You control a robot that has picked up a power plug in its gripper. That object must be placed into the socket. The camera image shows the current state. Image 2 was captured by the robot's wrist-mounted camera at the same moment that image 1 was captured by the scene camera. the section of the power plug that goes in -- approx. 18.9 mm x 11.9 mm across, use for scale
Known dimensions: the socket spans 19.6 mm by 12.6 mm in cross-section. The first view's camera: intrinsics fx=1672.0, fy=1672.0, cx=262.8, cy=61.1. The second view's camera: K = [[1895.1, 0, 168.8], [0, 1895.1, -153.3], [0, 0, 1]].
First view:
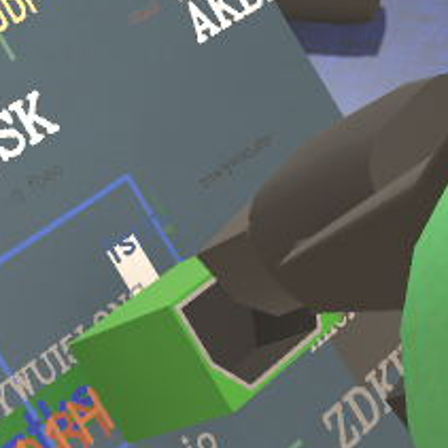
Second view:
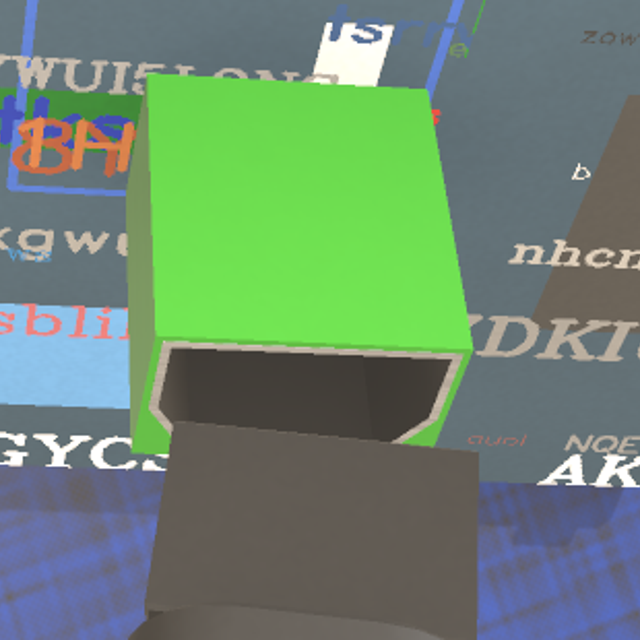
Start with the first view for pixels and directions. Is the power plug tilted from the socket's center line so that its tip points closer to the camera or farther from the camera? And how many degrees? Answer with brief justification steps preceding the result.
If it were straight, the power plug would be seen about 41° from end-on
It's seen about 30° from end-on
Its rear end leans 41 - 30 = 11° closer to the camera, so its tip points farther from the camera
Answer: farther, 11 degrees
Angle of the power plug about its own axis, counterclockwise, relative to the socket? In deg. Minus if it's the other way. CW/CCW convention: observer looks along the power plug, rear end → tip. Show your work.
Across its tip, its midline runs from (245, 204) to (310, 279)
Matched to the socket, that would run from (250, 200) to (305, 284)
So it's rolled about 9° counterclockwise
Answer: 9
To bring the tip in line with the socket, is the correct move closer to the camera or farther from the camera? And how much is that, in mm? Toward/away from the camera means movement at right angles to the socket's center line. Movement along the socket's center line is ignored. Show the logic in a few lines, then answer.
The first view: tip at (278, 242), socket at (258, 312)
The second view: tip at (322, 490), socket at (297, 402)
Let g be the gap along the axis, d the offset away from the first view's camera, and s the offset downward in the first view
s ≈ -7.0 mm
In the first view it looks 5.0 mm out along the axis: 0.63 g + 0.78 d + 0.02 s = 5.0
In the second view it looks 1.1 mm across the axis (right is positive): 0.9 d - 0.44 s = 1.1
Solving: g = 10.9 mm, d = -2.2 mm
Answer: farther, 2.2 mm
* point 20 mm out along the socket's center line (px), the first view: (362, 274)
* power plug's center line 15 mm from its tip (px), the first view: (339, 213)
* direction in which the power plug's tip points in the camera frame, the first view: [-0.44, 0.30, 0.84]
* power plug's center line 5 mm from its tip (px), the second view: (316, 559)
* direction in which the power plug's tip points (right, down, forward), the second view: [0.14, -0.60, 0.79]
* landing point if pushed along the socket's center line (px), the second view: (307, 344)
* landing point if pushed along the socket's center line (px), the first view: (225, 264)
